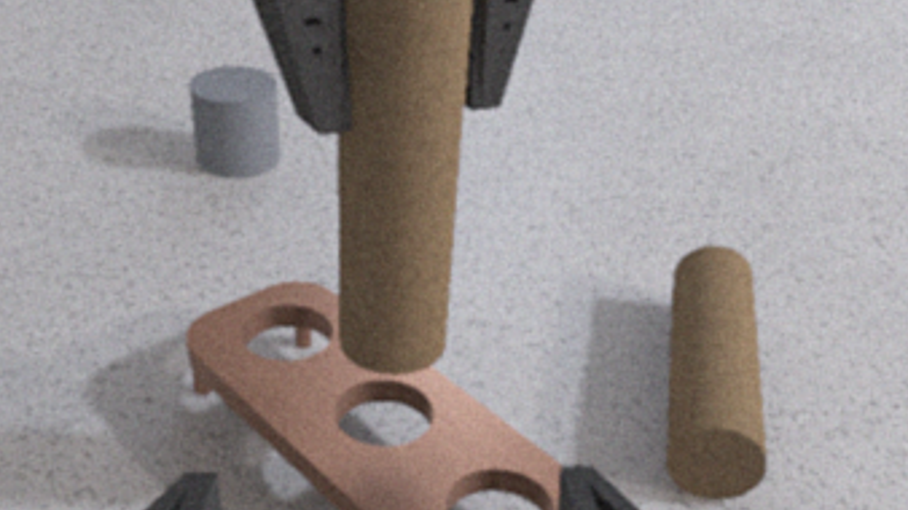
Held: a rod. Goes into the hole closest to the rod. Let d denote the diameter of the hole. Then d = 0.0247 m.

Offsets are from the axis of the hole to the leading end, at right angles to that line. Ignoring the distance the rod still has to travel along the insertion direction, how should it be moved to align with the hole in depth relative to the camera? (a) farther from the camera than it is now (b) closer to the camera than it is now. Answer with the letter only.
a
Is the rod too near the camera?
Yes
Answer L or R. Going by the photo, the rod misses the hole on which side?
R
